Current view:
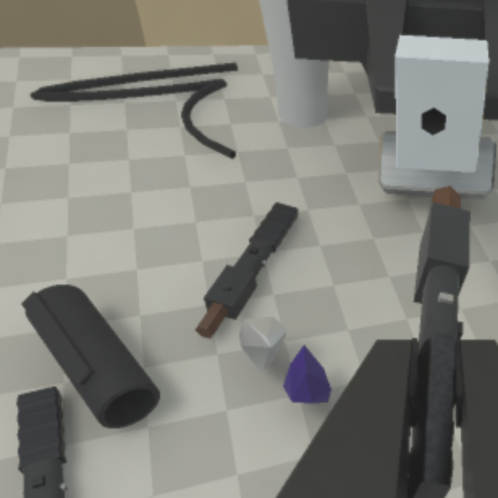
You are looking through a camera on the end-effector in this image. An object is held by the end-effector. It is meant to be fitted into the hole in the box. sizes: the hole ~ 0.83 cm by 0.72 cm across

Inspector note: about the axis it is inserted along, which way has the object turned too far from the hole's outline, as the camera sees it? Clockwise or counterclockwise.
clockwise
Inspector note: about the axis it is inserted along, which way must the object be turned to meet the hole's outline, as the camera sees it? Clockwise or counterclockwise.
counterclockwise
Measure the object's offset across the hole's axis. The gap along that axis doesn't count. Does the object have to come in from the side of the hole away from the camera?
Yes
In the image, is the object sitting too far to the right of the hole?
Yes
